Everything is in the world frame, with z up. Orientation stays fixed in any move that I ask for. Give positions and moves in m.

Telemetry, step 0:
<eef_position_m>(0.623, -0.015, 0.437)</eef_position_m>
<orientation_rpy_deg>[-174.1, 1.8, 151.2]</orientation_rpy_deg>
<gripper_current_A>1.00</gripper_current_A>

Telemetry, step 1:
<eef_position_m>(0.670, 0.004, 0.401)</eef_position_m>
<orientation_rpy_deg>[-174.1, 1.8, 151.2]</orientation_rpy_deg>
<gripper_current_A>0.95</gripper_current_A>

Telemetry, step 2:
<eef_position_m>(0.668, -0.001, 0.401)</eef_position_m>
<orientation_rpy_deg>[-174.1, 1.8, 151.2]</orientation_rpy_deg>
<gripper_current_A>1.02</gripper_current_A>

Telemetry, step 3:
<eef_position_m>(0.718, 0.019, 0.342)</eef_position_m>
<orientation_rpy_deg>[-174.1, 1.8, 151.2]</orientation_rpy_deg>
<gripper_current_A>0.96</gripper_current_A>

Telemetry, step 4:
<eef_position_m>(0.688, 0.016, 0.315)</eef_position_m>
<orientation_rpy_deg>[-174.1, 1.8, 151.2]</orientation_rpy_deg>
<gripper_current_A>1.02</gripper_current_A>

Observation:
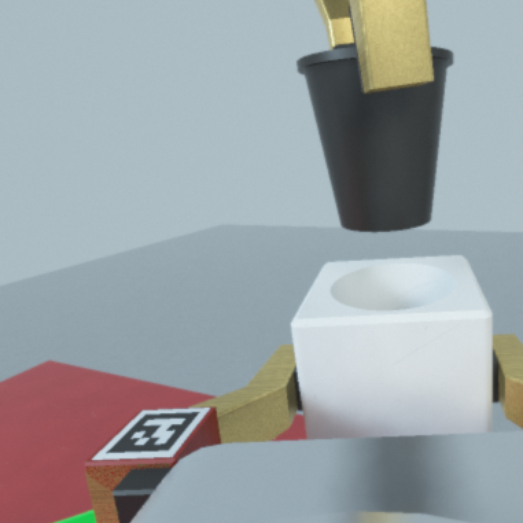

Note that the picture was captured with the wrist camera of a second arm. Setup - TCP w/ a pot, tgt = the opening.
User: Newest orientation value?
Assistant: [-174.1, 1.8, 151.2]

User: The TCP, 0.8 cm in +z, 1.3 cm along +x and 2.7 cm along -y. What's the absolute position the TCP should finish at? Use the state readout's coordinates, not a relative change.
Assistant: (0.701, -0.011, 0.323)
